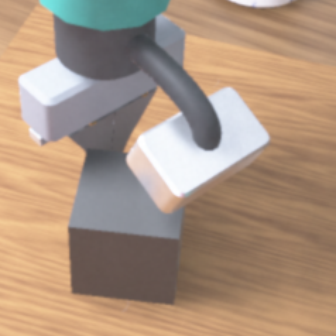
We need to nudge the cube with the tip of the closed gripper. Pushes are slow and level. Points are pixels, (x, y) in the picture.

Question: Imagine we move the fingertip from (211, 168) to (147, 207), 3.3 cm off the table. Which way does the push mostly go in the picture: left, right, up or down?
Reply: left

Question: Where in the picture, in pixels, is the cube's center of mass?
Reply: (130, 226)

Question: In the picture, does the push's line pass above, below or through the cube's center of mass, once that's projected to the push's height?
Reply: Through it

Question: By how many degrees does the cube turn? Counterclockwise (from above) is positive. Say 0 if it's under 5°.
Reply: 0
